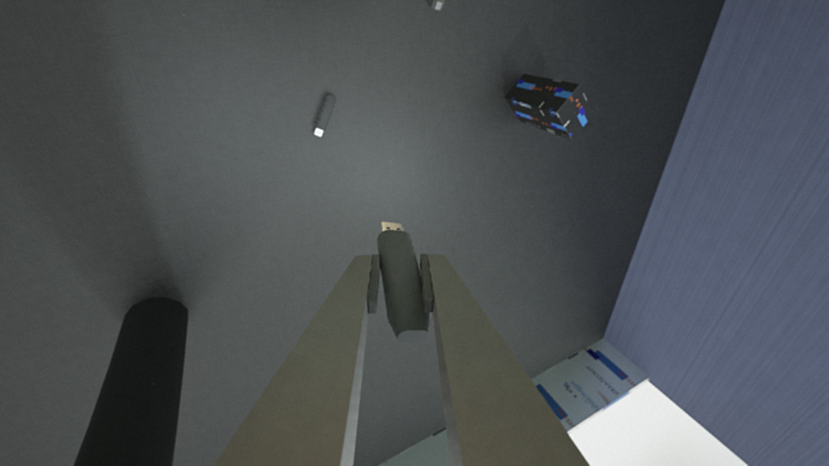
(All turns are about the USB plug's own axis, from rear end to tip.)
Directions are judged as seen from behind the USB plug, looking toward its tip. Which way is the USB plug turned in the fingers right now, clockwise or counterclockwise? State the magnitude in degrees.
clockwise, 16°
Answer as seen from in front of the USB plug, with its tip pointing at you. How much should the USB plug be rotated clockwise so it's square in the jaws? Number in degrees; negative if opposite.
16
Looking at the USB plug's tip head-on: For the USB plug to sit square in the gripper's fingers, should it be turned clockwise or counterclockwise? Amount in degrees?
clockwise, 16°
